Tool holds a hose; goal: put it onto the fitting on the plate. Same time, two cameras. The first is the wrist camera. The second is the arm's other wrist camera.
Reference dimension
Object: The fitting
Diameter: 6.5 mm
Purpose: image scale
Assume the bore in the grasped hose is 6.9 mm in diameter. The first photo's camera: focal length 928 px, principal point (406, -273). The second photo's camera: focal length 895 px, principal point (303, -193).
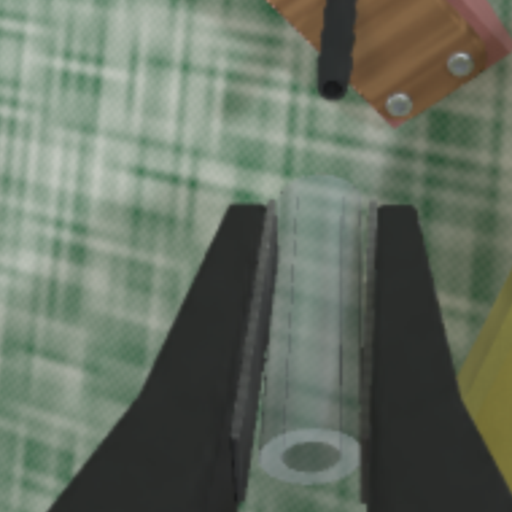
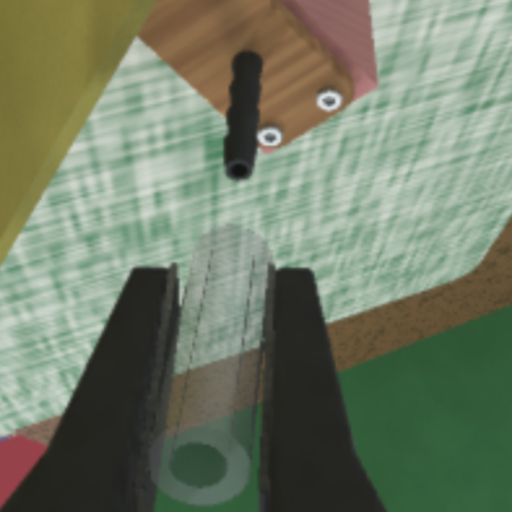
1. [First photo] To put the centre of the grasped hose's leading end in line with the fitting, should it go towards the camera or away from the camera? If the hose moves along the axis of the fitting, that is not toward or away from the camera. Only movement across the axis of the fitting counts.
towards

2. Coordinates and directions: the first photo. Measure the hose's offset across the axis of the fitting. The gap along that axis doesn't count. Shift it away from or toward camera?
Toward

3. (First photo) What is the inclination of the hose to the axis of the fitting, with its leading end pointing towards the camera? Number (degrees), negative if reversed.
+9

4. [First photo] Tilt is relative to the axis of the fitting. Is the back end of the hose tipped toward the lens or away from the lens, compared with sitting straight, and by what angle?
Away from the lens, 9°

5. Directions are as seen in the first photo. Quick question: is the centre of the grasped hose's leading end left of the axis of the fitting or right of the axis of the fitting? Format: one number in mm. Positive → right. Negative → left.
-0.1

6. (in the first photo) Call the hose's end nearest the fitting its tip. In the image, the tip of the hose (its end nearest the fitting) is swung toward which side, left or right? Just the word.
left

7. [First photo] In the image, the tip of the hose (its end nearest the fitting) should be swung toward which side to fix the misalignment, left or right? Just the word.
right
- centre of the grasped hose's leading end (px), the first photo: (319, 200)
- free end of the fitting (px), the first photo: (332, 88)
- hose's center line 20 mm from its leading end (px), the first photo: (315, 340)
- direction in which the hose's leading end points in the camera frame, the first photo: [-0.05, -0.46, 0.89]
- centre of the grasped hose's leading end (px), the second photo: (232, 257)
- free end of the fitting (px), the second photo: (238, 170)
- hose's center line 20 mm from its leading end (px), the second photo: (214, 369)
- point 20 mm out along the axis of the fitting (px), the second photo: (230, 270)
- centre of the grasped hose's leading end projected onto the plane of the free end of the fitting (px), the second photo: (240, 156)
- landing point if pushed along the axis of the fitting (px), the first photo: (330, 104)
